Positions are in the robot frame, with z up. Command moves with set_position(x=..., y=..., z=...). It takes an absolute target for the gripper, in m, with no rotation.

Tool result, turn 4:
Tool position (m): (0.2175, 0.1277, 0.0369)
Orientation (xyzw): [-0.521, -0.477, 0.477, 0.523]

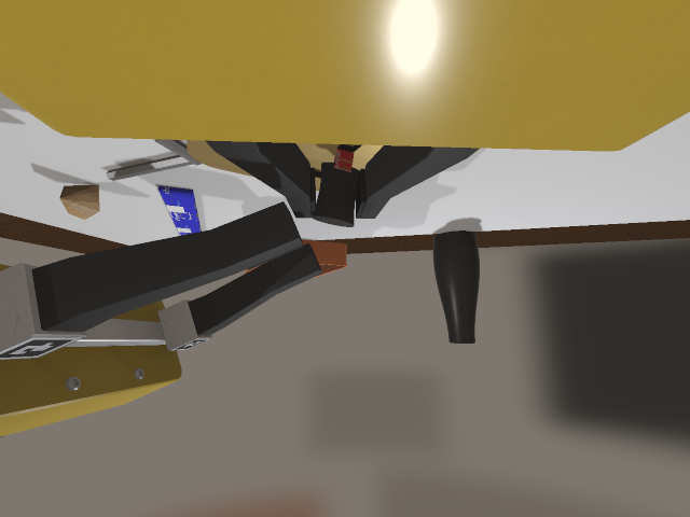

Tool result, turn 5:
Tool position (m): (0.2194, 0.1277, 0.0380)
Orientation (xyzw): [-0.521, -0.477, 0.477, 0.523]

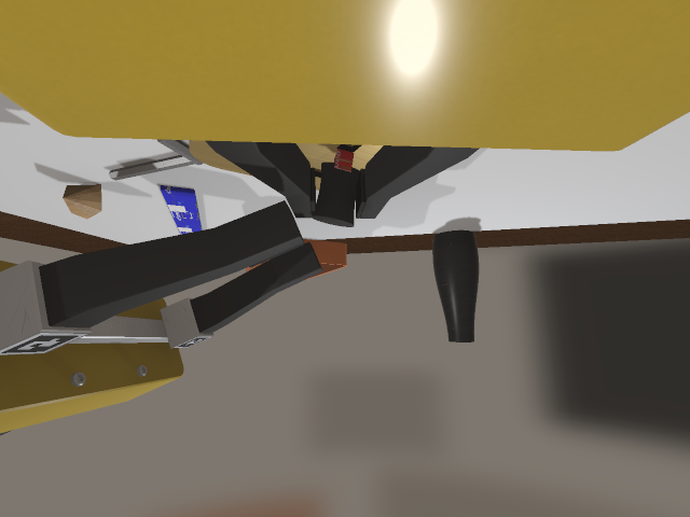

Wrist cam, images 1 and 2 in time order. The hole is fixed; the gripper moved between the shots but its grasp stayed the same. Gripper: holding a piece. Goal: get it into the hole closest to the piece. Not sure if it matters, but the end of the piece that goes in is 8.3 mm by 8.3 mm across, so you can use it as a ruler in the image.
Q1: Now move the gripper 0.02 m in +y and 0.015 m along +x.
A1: set_position(x=0.2344, y=0.1477, z=0.0380)
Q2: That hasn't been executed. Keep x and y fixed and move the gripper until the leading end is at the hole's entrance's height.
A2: set_position(x=0.2194, y=0.1277, z=0.0358)
